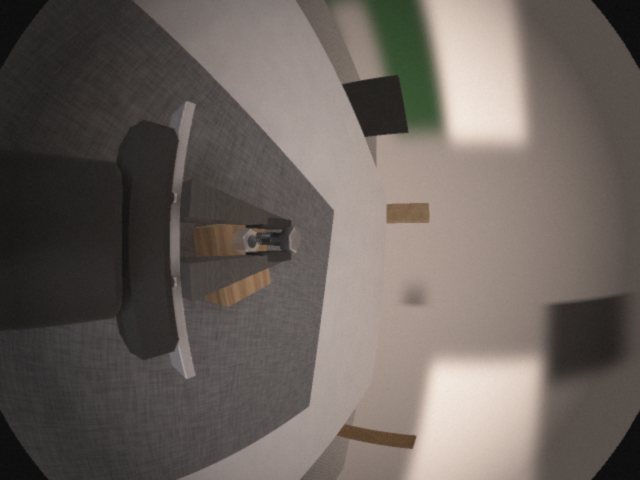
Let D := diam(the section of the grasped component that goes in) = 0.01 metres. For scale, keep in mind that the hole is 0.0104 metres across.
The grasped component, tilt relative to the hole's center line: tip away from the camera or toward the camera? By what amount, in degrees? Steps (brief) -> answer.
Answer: If it were straight, the grasped component would be seen about 50° from end-on
It's seen about 54° from end-on
Its rear end leans 54 - 50 = 4° away from the camera, so its tip points toward the camera
Answer: Toward, 4°
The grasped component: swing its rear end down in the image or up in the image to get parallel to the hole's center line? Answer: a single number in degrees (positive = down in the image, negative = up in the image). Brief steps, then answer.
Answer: Tip at (258, 238)
30 mm back along its center line: (294, 240)
If it were straight, that would be at (292, 237)
The difference has a component of 2.2 px down in the image
At about 1.48 px/mm, that's 2.2 / 1.48 = 1.5 mm
Its rear end leans asin(1.5 / 30) = 3° that way, so its tip points up in the image
Answer: -3
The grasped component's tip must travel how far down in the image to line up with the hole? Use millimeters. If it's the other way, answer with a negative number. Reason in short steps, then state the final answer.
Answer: Tip at (258, 238), hole at (252, 241)
Gap along the axis ≈ 6.6 mm
Pushed straight in, it lands at (252, 238)
Its miss has a component of 3.4 px up in the image
Scale that way ≈ 1.32 px/mm
Offset = 3.4 / 1.32 = 2.6 mm
Answer: +2.6
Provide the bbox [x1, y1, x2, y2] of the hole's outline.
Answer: [247, 234, 256, 248]
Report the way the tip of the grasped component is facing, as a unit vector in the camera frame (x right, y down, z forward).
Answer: [-0.94, -0.05, 0.35]
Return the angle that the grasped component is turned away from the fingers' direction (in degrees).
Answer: 99°
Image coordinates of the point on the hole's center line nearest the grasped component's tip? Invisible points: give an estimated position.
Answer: (258, 241)
